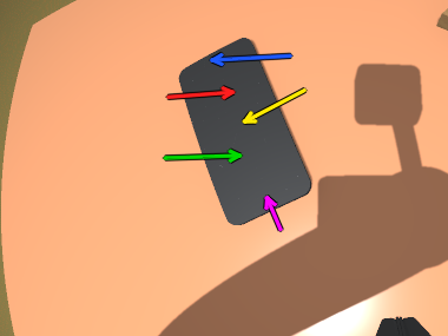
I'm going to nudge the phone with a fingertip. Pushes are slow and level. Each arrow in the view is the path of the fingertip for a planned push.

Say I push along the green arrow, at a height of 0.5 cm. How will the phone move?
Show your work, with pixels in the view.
The push goes from (165, 158) to (239, 155).
In the view, it goes mostly right.
The center of mass is at (238, 125).
The push's line passes below the center of mass.
Pushing right, below the center of mass, turns it counterclockwise.
Answer: It slides, and turns counterclockwise by about 25° (seen from above).
